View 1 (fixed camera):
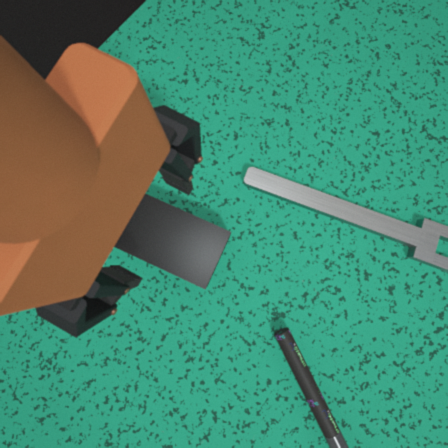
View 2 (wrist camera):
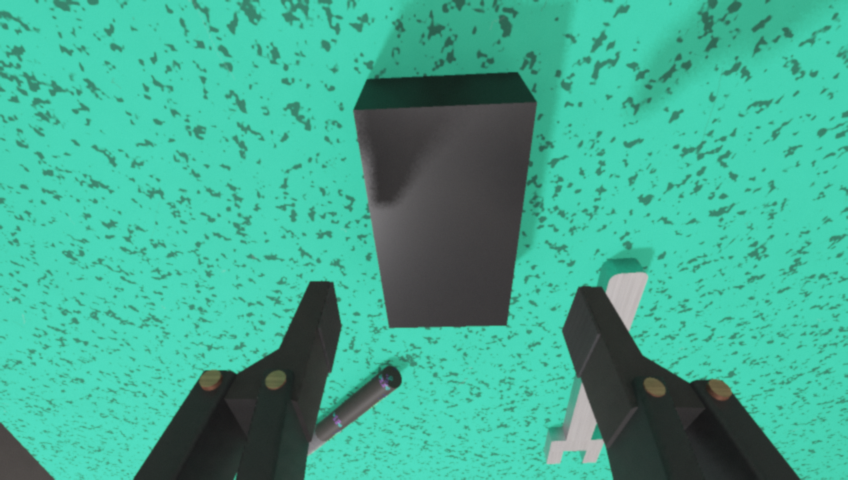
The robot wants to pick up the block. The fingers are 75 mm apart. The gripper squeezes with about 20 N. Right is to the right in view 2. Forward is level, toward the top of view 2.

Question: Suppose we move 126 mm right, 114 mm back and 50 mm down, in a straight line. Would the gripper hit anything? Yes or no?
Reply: No
